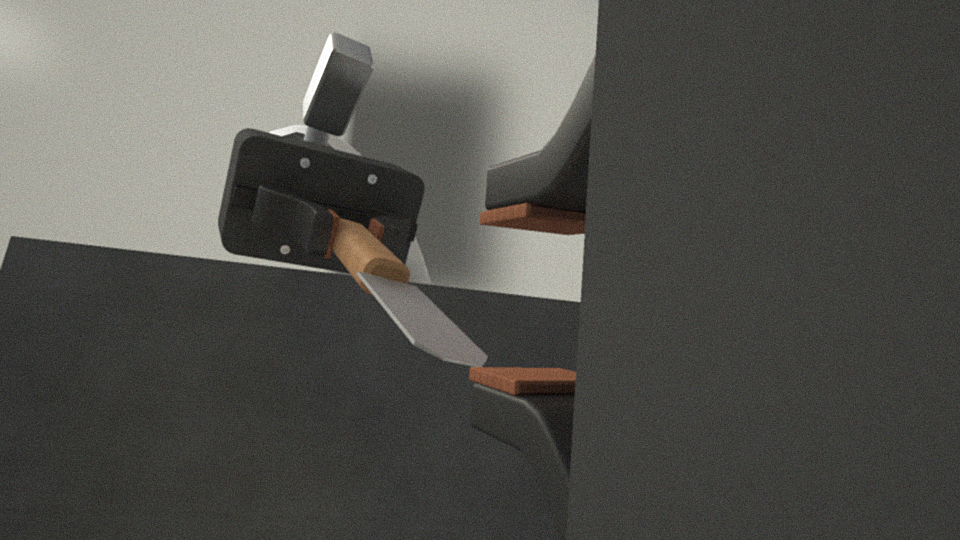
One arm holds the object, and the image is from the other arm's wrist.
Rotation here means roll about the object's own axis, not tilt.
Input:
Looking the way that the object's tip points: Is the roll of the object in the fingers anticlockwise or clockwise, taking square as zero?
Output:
Anticlockwise
